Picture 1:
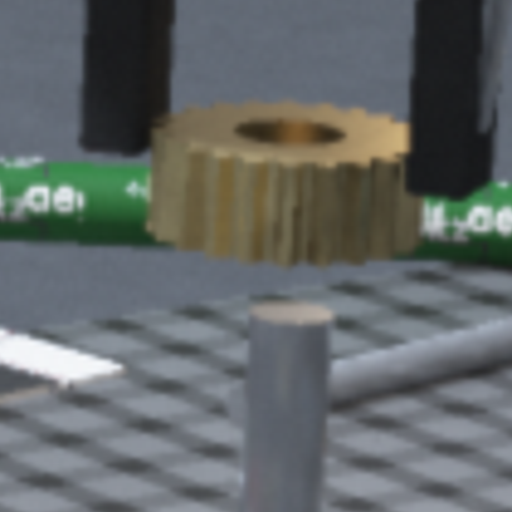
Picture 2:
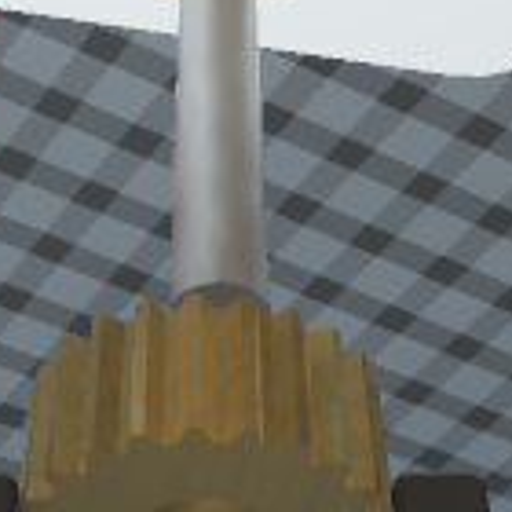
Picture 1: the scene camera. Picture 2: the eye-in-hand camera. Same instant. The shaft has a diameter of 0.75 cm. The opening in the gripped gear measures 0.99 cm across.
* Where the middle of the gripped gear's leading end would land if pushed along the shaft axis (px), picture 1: (280, 311)

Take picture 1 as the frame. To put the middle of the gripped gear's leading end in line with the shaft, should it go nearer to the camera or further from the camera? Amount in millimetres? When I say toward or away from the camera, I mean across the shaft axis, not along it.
0 mm
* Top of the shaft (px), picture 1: (291, 312)

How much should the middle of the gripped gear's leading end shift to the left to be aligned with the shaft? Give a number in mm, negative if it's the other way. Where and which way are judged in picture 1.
-1

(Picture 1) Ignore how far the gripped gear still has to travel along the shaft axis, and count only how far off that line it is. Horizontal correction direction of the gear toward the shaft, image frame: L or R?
R
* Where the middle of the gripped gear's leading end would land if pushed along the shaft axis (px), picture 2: (205, 315)
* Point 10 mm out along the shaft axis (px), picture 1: (297, 201)
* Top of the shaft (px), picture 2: (219, 315)
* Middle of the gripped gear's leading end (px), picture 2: (205, 407)
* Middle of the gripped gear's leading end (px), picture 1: (284, 232)
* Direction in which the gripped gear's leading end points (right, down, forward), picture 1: [-0.04, 0.95, 0.31]
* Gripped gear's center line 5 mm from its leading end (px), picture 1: (287, 177)
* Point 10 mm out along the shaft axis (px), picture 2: (220, 448)

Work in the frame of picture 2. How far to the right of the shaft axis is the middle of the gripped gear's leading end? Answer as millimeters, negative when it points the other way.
-1
